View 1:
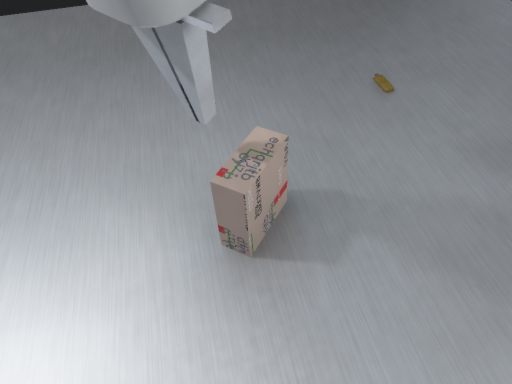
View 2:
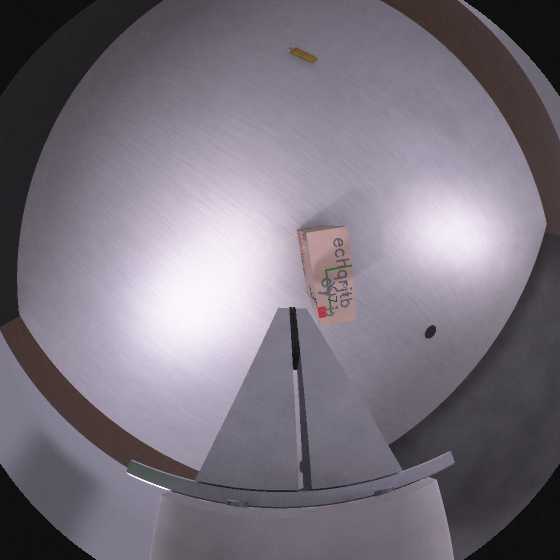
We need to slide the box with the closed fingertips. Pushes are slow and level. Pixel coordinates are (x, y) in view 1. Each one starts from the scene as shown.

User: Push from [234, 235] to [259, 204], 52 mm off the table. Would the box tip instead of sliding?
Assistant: No.

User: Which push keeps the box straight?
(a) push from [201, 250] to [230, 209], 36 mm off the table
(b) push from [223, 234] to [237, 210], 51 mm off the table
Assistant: (b)
